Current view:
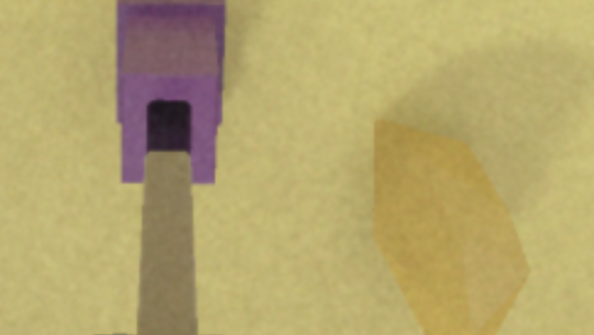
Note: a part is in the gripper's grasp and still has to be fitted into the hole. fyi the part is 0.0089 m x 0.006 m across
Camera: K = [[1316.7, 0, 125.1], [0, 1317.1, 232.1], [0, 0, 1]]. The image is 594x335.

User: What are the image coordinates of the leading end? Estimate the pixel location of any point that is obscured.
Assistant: (167, 181)
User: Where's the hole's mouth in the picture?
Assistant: (168, 131)
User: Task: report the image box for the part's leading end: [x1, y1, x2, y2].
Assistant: [147, 153, 187, 209]
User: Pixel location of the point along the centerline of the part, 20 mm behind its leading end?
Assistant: (167, 247)
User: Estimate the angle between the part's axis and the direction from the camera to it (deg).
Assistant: 22.4
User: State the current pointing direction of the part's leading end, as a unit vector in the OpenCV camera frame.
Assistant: [0.03, -0.42, 0.91]
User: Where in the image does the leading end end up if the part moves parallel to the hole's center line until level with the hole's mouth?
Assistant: (168, 130)
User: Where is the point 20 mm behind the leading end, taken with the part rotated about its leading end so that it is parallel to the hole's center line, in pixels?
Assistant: (166, 247)
